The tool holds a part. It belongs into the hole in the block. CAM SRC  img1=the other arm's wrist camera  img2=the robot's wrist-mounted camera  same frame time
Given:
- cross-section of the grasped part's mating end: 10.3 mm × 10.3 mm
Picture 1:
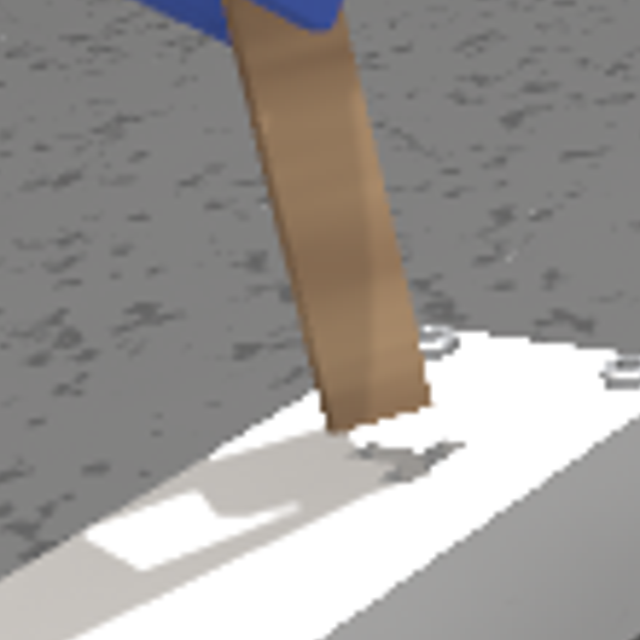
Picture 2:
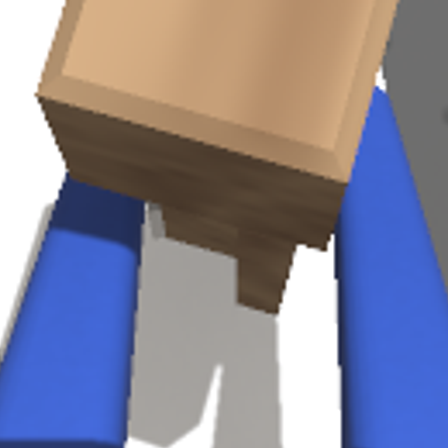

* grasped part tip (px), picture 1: (369, 415)
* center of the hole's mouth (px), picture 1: (398, 455)
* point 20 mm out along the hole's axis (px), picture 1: (366, 266)
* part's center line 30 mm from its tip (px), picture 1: (297, 111)
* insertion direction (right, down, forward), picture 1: [0.16, 0.89, 0.43]
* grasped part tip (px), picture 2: (233, 236)
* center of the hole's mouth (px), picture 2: (209, 205)
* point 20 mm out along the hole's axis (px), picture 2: (262, 175)
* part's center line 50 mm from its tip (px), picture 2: (234, 96)
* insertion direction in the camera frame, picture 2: [-0.19, 0.23, 0.95]
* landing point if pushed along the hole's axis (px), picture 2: (219, 242)
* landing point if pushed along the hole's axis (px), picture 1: (378, 469)
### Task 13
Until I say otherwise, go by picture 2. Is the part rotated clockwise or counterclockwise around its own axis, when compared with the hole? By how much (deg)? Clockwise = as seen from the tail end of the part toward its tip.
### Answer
clockwise, 30°
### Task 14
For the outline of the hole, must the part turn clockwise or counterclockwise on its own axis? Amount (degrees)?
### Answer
counterclockwise, 30°
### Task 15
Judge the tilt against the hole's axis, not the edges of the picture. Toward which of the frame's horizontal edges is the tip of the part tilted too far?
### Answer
Toward the bottom edge
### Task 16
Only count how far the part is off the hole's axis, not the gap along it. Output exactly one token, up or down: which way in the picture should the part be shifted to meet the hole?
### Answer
up
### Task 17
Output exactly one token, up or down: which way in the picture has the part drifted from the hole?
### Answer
down
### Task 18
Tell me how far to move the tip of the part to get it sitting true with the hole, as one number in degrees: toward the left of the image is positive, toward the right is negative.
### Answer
12°
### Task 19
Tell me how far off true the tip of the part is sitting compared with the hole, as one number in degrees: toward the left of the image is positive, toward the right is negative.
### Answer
-12°
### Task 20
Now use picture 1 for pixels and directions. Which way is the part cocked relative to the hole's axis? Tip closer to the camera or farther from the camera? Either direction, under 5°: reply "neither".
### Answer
closer
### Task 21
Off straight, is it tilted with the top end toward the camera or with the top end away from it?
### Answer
Top away
